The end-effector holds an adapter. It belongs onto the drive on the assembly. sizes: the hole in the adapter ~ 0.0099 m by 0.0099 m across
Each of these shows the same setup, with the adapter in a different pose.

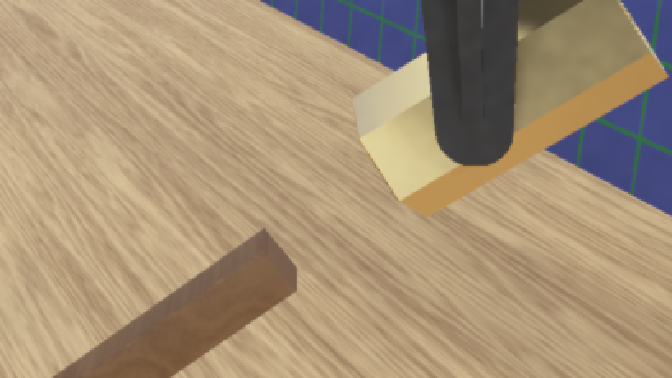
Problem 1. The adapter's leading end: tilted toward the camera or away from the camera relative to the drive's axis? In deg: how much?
Away, 5°
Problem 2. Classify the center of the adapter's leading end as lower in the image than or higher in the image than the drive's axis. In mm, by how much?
Higher, 3.4 mm
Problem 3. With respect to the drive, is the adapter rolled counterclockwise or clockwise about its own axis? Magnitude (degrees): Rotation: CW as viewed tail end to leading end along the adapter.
Counterclockwise, 14°
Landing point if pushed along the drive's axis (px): (271, 241)

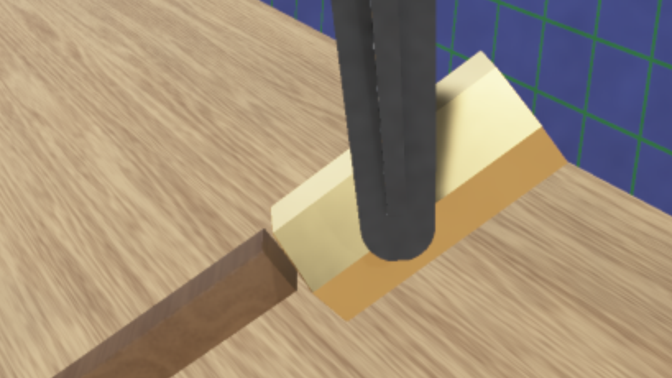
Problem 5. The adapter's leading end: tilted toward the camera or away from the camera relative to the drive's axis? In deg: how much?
Toward, 4°
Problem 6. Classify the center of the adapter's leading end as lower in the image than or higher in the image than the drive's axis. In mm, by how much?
Lower, 3.3 mm
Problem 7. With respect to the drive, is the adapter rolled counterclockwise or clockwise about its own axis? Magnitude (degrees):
0°
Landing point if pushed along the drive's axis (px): (292, 274)
